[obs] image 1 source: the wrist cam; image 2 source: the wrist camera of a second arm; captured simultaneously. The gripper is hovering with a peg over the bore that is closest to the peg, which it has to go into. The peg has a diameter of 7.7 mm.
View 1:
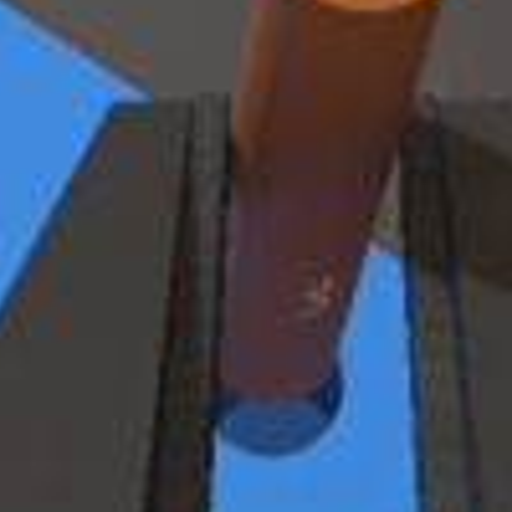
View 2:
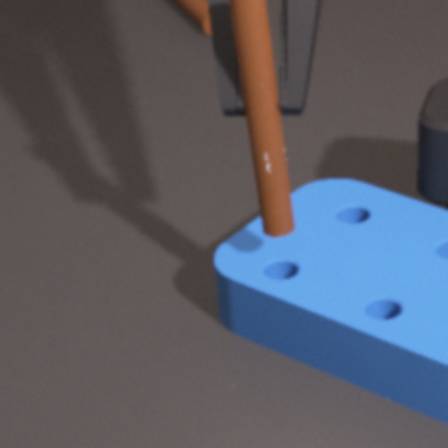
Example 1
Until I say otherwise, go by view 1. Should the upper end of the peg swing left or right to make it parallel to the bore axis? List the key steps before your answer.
Tip at (271, 332)
30 mm back along its center line: (313, 144)
If it were straight, that would be at (263, 109)
The difference has a component of 48.4 px right
At about 21.43 px/mm, that's 48.4 / 21.43 = 2.3 mm
Its upper end leans asin(2.3 / 30) = 4° that way, so its tip points left
Answer: Left
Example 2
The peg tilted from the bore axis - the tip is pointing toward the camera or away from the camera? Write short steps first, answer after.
If it were straight, the peg would be seen about 19° from end-on
It's seen about 16° from end-on
Its upper end leans 19 - 16 = 3° toward the camera, so its tip points away from the camera
Answer: Away
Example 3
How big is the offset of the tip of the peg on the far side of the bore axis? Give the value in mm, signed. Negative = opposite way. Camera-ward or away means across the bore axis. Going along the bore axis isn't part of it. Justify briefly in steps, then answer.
View 1: tip at (271, 332), bore at (272, 381)
View 2: tip at (278, 229), bore at (281, 269)
Let g be the gap along the axis, d the offset away from view 1's camera, and s the offset to the right in view 1
s ≈ 0.0 mm
In view 1 it looks 2.5 mm out along the axis: 0.31 g + 0.95 d = 2.5
In view 2 it looks 9.3 mm out along the axis: 0.84 g - 0.54 d + 0.03 s = 9.3
Solving: g = 10.6 mm, d = -0.8 mm
Answer: -0.8
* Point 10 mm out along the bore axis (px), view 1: (270, 320)
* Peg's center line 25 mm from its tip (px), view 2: (265, 129)
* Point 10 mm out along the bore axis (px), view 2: (279, 232)
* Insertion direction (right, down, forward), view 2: [0.06, 0.72, 0.69]
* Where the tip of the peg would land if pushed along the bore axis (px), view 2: (281, 267)
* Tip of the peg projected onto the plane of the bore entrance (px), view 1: (273, 395)
